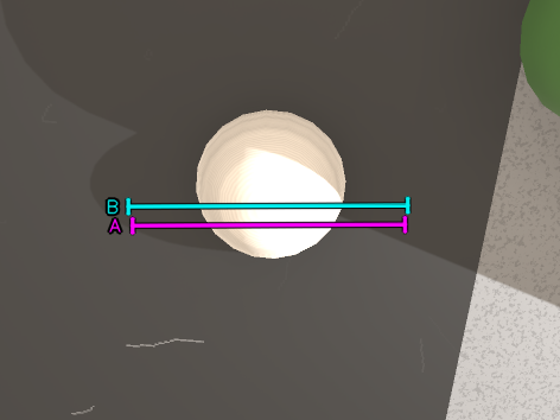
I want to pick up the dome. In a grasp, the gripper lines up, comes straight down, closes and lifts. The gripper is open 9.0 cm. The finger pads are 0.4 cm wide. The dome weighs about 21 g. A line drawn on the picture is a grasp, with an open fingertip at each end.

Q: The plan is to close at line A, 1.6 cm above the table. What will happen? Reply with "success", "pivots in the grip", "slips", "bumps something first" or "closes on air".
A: slips
